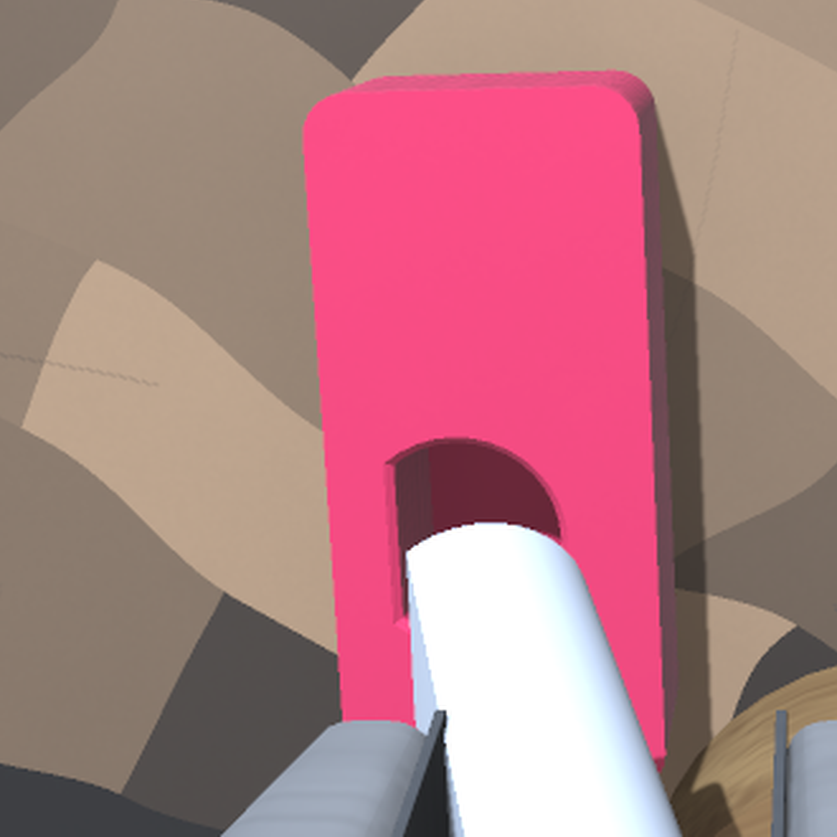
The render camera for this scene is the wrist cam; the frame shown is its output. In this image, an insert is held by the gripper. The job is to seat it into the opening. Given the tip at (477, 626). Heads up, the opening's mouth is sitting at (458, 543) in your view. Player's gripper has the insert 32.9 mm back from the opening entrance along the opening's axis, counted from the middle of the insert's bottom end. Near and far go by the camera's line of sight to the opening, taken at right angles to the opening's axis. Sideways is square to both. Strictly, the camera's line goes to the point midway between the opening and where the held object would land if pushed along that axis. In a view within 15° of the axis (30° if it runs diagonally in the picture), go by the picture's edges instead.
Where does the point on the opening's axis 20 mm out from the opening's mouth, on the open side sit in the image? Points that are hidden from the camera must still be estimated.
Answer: (406, 634)
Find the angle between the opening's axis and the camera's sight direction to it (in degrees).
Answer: 24
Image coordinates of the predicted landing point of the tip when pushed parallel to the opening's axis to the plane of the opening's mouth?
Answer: (548, 477)
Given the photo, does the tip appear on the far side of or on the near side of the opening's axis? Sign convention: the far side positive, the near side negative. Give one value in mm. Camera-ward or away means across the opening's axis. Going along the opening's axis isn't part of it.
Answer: -9.4
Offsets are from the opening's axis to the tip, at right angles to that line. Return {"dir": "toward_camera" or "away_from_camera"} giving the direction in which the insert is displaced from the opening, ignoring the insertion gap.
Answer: {"dir": "toward_camera"}
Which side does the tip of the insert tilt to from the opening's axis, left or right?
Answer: Left
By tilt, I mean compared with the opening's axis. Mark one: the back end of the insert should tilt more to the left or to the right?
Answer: left
